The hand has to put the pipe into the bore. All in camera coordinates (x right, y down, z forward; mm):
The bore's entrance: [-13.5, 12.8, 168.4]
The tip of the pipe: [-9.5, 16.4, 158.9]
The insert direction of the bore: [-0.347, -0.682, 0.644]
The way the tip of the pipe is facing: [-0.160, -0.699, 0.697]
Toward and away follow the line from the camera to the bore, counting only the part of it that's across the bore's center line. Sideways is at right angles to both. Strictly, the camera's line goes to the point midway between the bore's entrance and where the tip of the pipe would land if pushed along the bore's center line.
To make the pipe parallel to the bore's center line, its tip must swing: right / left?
Left

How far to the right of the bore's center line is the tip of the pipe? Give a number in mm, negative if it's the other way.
1.4

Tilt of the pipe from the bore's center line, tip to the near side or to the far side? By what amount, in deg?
4° to the far side

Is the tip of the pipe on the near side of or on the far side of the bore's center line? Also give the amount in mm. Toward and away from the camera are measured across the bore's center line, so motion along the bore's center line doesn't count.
4.2 mm to the near side
